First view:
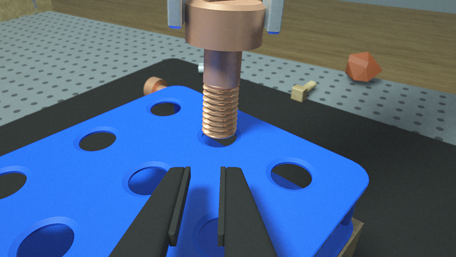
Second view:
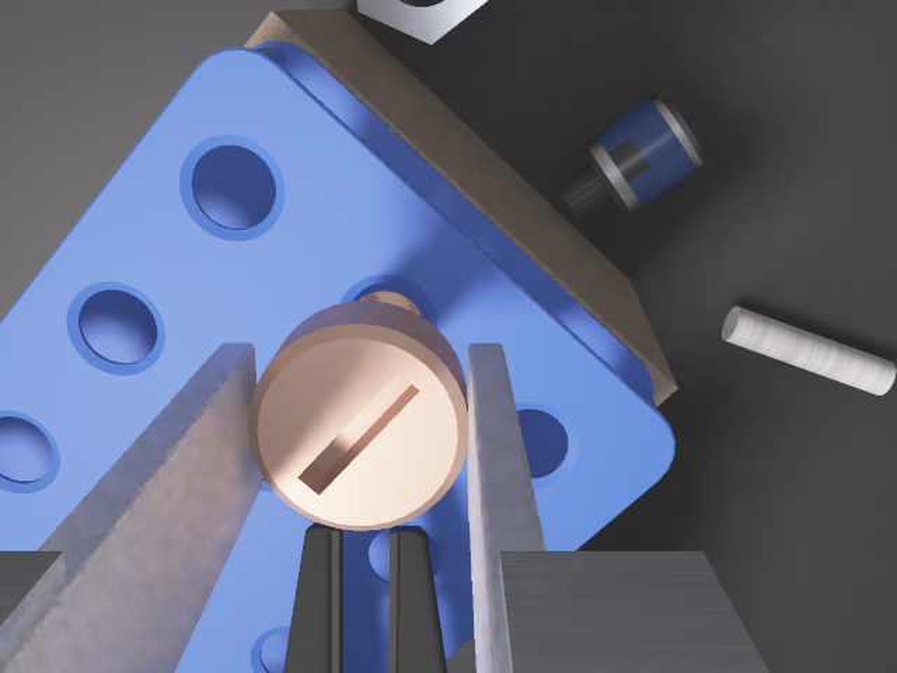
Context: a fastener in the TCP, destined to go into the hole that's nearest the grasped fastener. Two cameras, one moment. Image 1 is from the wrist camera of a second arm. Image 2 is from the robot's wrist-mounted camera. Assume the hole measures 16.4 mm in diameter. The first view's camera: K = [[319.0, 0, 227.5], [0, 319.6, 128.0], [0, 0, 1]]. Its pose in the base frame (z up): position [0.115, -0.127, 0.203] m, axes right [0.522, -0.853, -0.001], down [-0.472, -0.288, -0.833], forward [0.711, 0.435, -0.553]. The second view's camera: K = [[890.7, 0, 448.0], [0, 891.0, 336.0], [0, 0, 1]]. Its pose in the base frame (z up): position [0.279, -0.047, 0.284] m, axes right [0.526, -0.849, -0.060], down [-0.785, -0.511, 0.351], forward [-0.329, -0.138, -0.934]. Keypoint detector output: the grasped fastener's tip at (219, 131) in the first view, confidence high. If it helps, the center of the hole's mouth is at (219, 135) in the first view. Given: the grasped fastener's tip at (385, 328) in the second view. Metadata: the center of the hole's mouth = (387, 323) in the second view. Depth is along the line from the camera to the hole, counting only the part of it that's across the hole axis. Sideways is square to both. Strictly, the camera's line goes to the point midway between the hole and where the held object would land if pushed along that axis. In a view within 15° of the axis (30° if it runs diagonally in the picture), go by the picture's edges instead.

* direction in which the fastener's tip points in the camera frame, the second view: [0.00, -0.27, 0.96]
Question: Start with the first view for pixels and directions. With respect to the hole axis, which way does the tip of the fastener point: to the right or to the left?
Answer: left
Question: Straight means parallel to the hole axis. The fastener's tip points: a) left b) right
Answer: a
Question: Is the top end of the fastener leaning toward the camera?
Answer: No
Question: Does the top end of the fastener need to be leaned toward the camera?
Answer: Yes
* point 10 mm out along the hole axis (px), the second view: (380, 341)
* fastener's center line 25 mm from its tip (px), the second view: (375, 366)
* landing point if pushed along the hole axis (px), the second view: (387, 324)
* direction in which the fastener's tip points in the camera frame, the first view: [-0.06, 0.88, 0.47]
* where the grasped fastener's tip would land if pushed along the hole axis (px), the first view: (219, 135)
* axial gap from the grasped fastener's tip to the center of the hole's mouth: 2.3 mm
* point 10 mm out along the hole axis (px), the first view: (218, 116)
